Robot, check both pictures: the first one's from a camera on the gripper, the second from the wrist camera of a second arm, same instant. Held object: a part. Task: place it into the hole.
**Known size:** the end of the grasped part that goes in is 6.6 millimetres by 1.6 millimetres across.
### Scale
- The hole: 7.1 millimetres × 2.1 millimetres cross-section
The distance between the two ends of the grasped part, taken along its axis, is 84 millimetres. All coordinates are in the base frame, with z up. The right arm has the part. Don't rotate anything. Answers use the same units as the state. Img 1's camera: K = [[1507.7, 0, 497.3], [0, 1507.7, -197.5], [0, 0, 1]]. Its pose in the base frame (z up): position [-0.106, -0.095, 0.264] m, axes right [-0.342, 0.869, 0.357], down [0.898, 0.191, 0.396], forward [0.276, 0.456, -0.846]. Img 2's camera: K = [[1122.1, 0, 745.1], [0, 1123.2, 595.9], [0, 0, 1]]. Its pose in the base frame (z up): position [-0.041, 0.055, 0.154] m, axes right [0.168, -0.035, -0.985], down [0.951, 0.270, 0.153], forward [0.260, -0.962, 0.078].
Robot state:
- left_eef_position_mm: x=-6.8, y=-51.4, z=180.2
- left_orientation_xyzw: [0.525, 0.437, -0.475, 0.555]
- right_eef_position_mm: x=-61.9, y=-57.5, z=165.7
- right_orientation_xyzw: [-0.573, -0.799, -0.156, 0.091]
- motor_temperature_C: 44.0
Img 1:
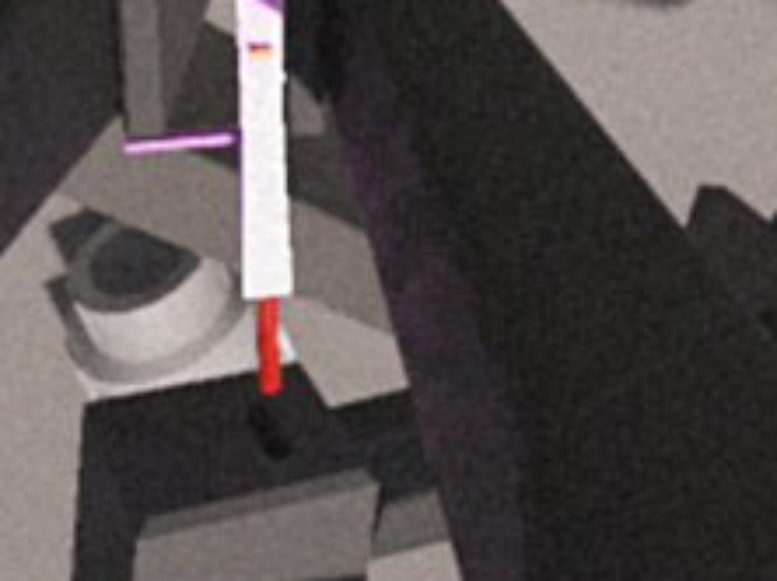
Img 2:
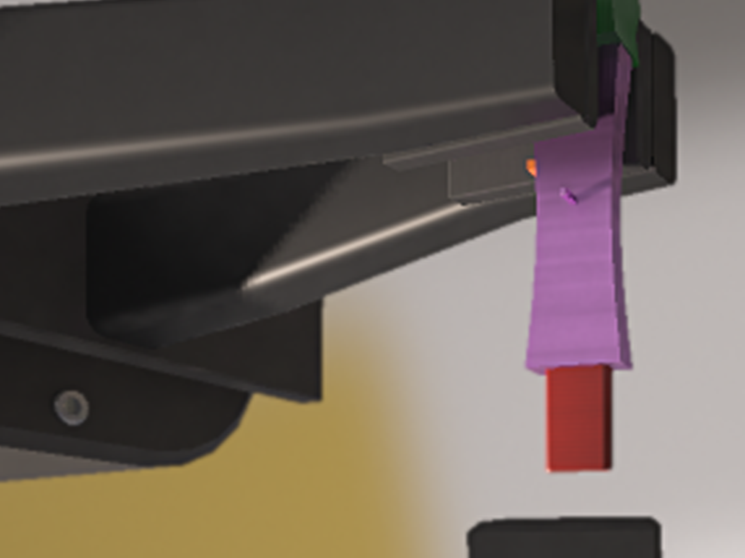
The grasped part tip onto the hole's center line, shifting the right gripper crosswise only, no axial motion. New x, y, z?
x=-62.2, y=-57.7, z=167.5
